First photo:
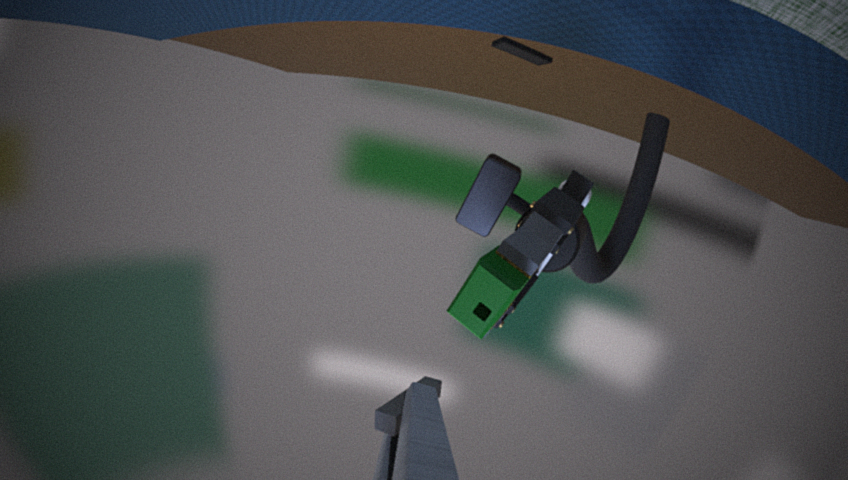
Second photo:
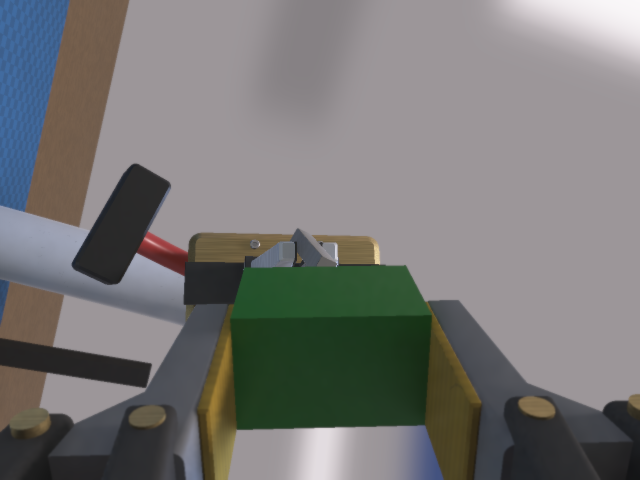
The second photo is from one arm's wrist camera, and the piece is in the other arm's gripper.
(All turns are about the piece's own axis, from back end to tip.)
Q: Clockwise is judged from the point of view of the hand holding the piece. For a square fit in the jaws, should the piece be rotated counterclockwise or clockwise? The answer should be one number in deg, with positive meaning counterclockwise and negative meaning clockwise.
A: -27.0
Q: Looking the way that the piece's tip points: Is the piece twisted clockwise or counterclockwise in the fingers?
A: counterclockwise
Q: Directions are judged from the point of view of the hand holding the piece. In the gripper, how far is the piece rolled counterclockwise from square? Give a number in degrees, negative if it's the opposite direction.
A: 27.0
